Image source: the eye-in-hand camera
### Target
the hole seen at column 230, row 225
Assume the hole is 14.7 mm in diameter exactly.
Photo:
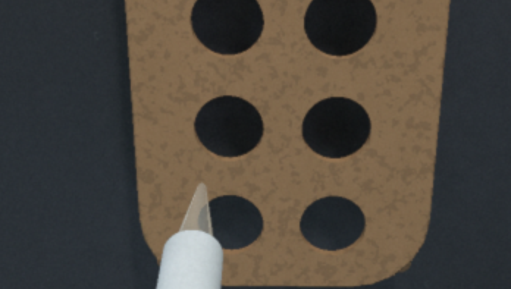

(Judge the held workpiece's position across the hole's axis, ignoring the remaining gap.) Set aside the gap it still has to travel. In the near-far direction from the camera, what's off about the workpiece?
It's too near the camera.
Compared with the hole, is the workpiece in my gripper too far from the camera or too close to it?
It's too close to the camera.
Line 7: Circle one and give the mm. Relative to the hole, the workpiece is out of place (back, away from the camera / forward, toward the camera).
Forward, toward the camera, 13.1 mm
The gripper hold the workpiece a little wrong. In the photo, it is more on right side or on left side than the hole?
Left side
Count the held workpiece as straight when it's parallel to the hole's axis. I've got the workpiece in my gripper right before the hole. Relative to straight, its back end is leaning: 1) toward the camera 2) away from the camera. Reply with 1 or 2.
2
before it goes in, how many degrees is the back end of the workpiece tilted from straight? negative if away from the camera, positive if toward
-6°
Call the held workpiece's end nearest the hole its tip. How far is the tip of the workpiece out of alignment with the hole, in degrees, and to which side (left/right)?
2 degrees, left
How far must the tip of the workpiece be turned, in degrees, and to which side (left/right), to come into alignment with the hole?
2 degrees, right
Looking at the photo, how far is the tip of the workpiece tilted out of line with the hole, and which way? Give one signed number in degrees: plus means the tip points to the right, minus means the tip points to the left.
-2°
